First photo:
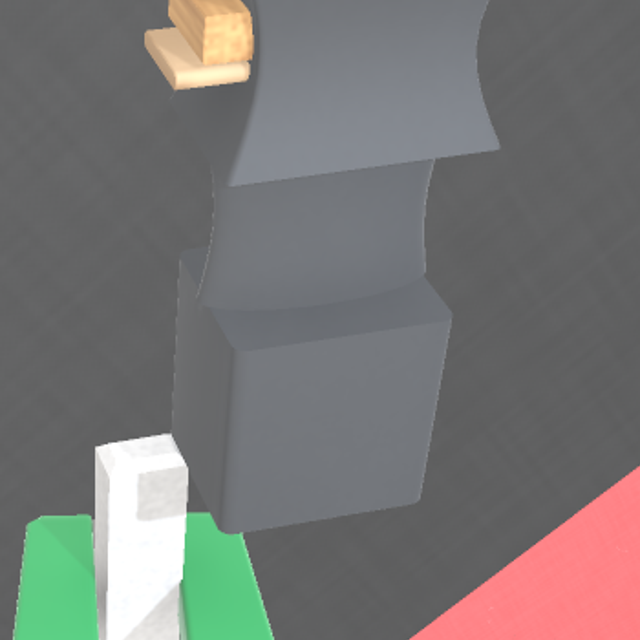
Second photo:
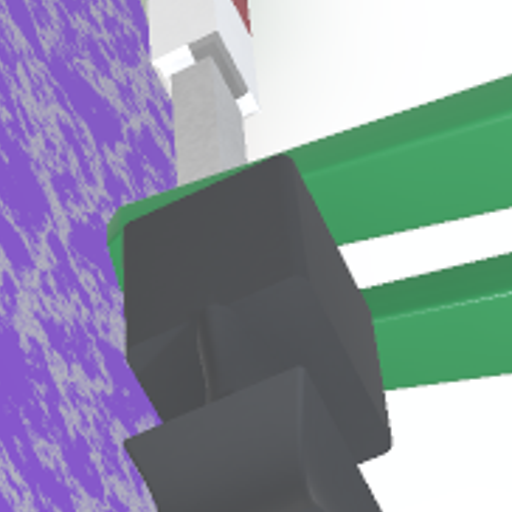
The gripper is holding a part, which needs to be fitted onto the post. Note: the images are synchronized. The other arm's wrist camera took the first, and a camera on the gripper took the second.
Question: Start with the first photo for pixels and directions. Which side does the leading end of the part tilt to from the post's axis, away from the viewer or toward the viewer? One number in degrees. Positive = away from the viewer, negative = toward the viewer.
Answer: 0
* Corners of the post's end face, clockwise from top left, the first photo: (108, 443), (166, 433), (176, 452), (116, 462)

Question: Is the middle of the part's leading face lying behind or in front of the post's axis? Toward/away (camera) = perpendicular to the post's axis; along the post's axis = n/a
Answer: In front
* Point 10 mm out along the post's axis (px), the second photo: (238, 476)
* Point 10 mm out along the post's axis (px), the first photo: (145, 349)
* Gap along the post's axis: 1 mm
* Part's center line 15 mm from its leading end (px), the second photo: (258, 381)

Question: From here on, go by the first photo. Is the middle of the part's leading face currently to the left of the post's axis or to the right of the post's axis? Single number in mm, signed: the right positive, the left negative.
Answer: 12

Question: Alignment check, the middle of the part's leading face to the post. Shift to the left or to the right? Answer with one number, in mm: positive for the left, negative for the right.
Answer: 12
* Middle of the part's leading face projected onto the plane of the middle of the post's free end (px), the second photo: (247, 268)
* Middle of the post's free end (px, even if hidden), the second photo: (232, 403)
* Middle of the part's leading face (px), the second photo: (247, 272)

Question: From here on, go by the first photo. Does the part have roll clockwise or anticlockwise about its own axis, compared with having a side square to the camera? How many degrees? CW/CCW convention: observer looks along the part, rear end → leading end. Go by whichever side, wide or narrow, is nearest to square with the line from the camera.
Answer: Anticlockwise, 24°

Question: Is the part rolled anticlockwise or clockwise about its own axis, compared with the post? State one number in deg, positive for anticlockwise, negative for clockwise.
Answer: -1
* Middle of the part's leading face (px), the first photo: (292, 466)
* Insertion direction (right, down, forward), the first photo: [0.03, 0.76, 0.65]
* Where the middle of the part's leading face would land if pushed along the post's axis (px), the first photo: (291, 473)
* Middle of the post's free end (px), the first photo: (142, 447)
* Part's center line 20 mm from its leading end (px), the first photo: (315, 255)

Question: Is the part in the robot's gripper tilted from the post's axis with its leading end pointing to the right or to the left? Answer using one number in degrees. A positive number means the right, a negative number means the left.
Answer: 0
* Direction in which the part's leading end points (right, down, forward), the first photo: [0.03, 0.76, 0.65]
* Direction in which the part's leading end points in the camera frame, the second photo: [0.02, -0.64, 0.77]
